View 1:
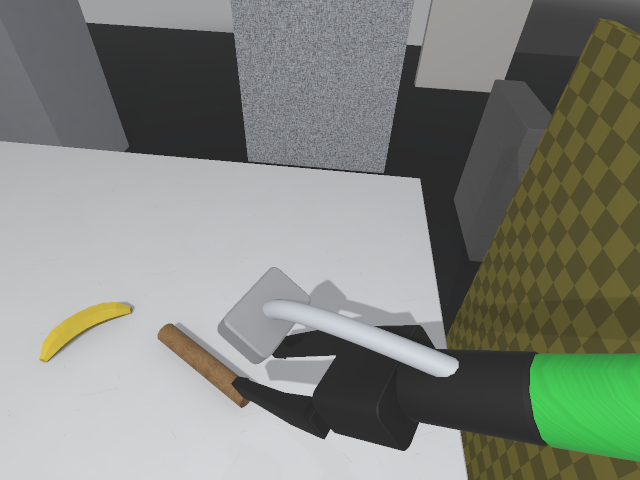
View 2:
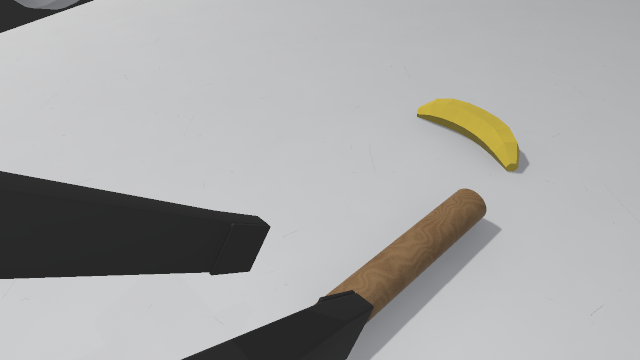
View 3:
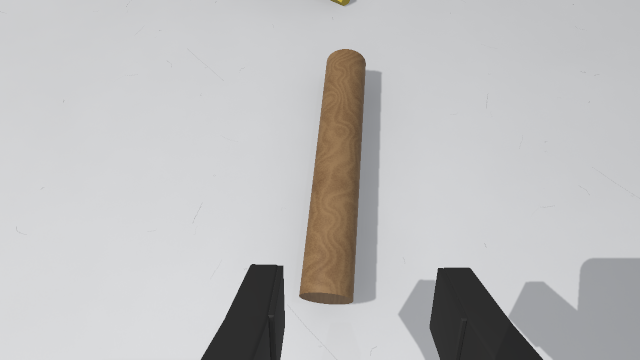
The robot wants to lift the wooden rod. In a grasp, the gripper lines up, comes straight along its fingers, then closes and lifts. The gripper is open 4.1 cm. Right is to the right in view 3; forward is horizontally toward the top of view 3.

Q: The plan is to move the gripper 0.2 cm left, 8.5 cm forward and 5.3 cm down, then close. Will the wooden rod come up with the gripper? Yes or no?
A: No

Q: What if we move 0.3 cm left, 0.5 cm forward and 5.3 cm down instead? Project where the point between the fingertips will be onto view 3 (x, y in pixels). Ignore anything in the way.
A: (339, 311)

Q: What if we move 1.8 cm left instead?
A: (293, 297)

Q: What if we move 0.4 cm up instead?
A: (360, 293)

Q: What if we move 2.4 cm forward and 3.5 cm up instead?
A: (366, 153)

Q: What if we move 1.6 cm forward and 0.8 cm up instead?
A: (358, 231)
